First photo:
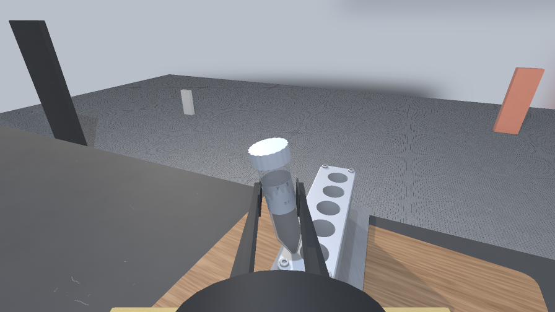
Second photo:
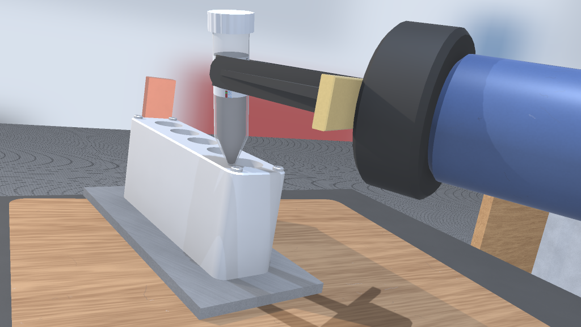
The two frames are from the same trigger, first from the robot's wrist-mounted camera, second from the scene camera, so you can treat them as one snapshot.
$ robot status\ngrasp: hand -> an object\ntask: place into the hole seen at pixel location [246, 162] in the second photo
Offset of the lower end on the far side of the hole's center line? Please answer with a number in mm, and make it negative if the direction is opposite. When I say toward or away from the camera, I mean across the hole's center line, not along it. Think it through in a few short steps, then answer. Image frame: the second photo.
The second photo: lower end at (231, 163), hole at (246, 162)
The first photo: lower end at (294, 252), hole at (314, 252)
Let g be the gap along the axis, d the offset away from the second photo's camera, and s the offset to the right in the second photo
s ≈ -8.8 mm
In the second photo it looks -2.1 mm out along the axis: 0.97 g + 0.22 d = -2.1
In the first photo it looks -14.9 mm across the axis (right is positive): 0.69 d + 0.73 s = -14.9
Solving: g = 0.6 mm, d = -12.3 mm
Answer: -12.3
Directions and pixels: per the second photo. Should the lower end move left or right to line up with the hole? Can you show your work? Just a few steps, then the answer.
Lower end at (231, 163), hole at (246, 162)
Gap along the axis ≈ 0.7 mm
Pushed straight in, it lands at (231, 165)
Its miss has a component of 14.3 px left
Scale that way ≈ 1.63 px/mm
Offset = 14.3 / 1.63 = 8.8 mm
Answer: Right
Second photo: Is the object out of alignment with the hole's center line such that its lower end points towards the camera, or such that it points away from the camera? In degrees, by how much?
Away, 9°
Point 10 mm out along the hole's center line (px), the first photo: (315, 242)
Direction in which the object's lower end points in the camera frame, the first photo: [0.21, 0.88, 0.42]
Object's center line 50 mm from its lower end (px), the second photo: (231, 82)
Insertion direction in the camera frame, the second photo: [-0.17, 0.96, 0.21]
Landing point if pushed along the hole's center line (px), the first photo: (294, 252)
